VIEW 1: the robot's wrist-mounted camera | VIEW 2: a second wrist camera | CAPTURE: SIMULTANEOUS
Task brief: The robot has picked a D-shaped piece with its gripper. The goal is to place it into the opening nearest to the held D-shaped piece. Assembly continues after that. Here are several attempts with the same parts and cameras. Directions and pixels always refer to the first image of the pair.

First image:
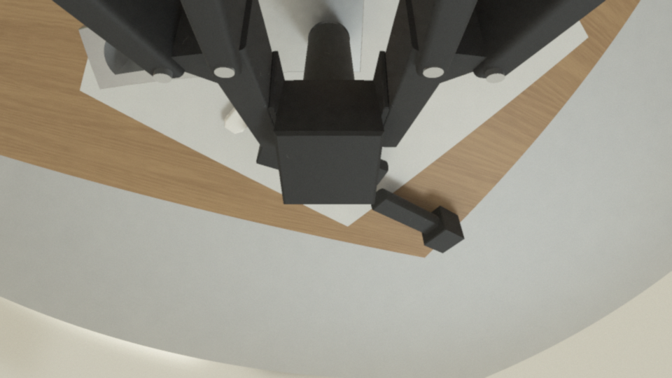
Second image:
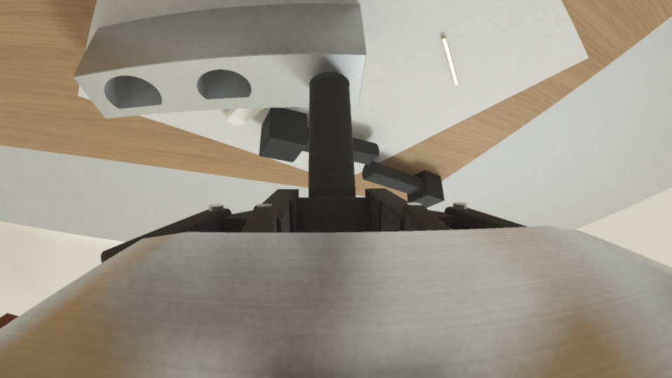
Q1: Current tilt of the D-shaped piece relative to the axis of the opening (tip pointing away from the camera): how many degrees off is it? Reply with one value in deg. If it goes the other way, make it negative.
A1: 0

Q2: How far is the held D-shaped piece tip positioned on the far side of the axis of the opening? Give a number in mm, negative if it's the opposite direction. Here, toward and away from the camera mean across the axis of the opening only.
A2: 0.0

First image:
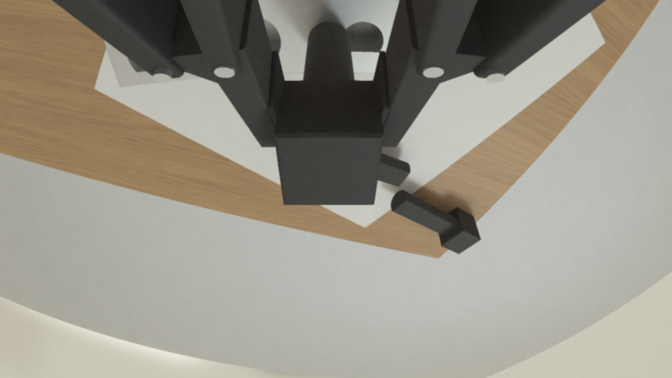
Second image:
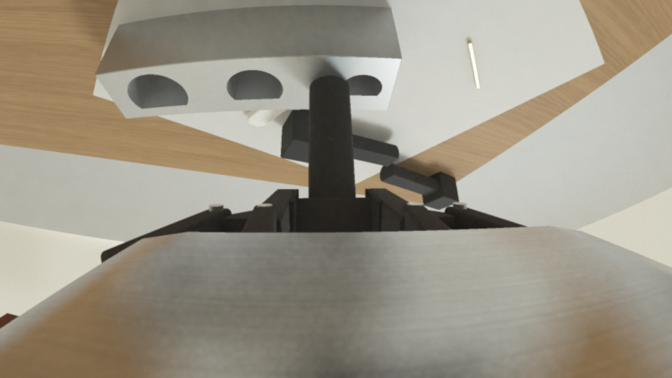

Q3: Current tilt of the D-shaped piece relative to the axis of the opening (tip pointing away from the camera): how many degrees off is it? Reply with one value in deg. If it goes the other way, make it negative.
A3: -1

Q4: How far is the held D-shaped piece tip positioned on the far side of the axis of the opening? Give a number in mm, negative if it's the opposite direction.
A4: -3.0

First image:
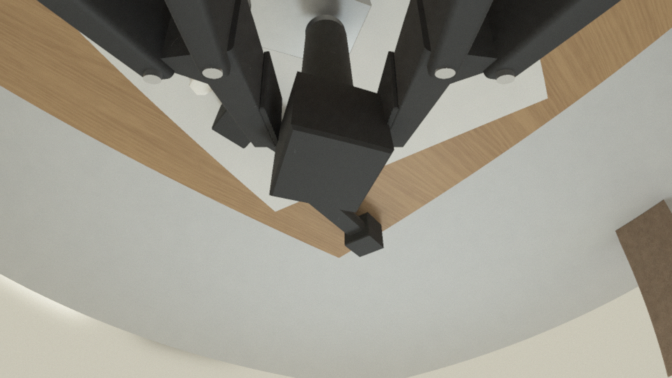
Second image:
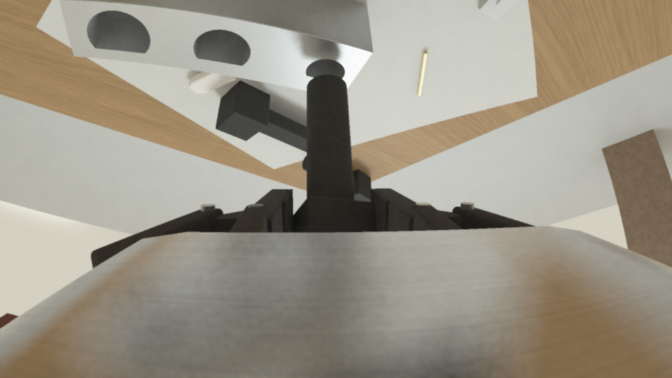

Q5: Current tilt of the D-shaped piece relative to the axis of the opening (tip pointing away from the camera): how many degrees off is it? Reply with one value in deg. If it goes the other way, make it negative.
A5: -1

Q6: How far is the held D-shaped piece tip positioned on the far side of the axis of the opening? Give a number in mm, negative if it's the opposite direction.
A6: -2.4
